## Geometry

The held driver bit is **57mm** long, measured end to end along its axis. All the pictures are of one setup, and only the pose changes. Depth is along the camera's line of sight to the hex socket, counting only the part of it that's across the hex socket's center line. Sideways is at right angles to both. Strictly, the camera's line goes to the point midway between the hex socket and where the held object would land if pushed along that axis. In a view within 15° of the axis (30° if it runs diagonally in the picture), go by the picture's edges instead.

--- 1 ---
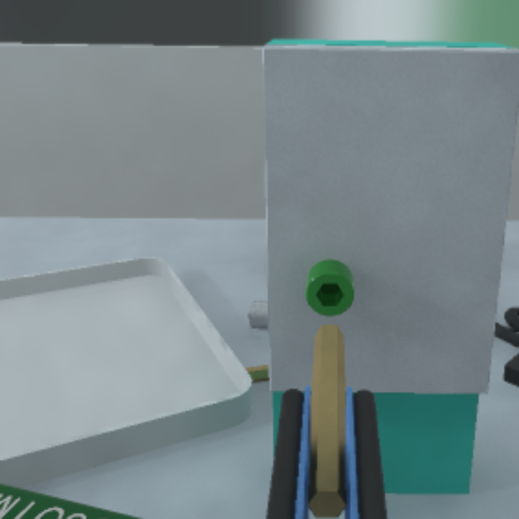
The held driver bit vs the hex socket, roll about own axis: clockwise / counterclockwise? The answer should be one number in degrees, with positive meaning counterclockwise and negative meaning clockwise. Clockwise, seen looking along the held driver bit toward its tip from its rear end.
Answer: 0

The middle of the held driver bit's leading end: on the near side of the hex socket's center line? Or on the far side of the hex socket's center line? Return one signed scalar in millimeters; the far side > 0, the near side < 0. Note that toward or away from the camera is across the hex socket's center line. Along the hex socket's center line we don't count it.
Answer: 0.0
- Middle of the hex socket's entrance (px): [329, 295]

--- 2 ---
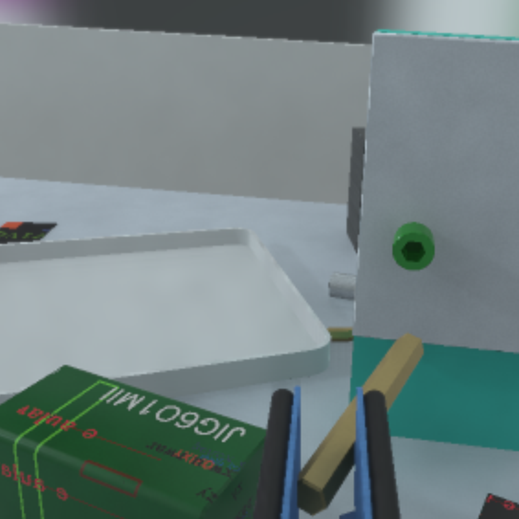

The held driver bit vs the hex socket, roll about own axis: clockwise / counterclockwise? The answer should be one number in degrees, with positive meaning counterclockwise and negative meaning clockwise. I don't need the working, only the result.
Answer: -13

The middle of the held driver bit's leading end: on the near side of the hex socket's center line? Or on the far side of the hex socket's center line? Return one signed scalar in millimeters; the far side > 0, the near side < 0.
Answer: 2.5
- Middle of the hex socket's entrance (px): [413, 251]

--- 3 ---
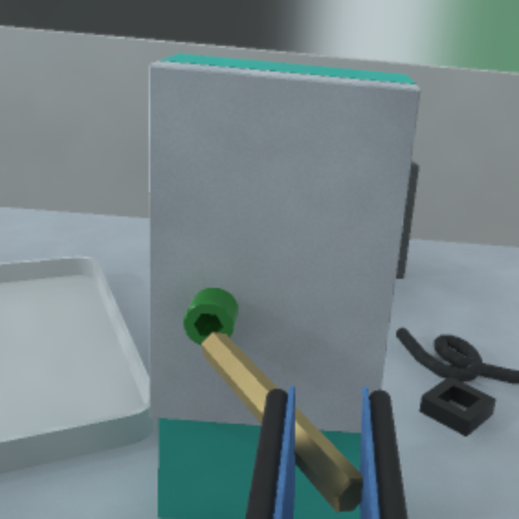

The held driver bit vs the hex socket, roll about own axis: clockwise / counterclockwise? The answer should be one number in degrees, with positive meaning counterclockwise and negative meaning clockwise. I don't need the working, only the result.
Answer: -19

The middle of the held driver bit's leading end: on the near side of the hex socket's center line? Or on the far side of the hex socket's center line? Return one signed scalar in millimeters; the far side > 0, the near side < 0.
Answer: -7.6
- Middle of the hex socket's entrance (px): [208, 325]

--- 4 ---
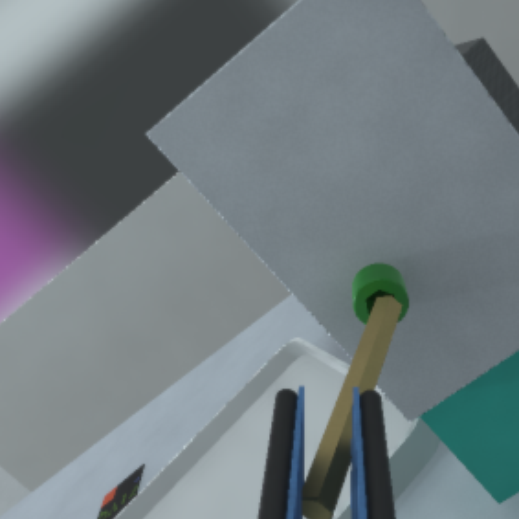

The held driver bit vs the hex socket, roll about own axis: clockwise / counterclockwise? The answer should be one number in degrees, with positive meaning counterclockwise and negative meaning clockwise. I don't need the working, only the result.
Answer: -21

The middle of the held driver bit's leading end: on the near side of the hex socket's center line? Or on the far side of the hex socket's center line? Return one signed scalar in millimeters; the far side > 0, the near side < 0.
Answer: -0.3
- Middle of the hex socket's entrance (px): [381, 304]
